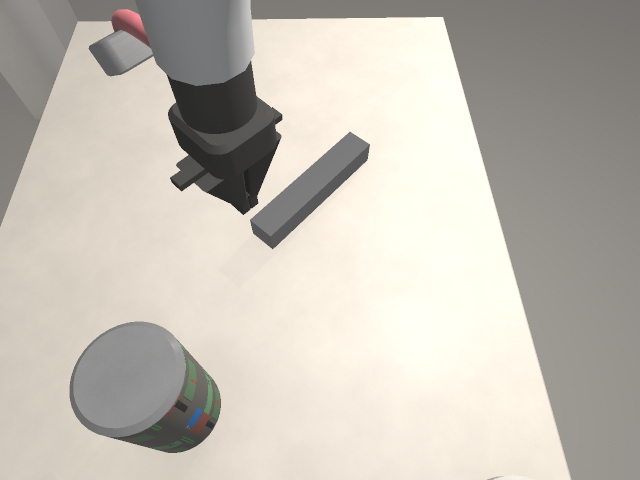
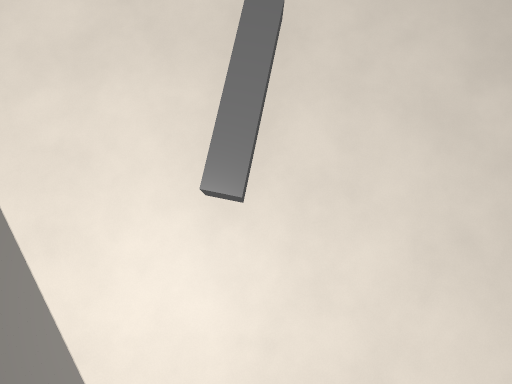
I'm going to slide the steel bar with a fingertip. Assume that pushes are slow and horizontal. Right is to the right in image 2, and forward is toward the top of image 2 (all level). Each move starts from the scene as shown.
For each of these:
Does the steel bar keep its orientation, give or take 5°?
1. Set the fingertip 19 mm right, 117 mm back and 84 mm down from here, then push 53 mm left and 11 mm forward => No
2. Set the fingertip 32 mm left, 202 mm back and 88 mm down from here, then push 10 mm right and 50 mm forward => Yes
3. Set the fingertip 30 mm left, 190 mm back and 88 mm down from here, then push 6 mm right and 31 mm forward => Yes
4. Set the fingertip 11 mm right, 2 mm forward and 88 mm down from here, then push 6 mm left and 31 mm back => Yes
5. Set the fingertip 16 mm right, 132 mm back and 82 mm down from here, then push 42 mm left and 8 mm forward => No
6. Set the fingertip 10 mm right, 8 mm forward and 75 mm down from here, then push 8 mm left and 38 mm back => Yes
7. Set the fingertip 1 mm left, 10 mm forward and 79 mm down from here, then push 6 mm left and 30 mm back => Yes
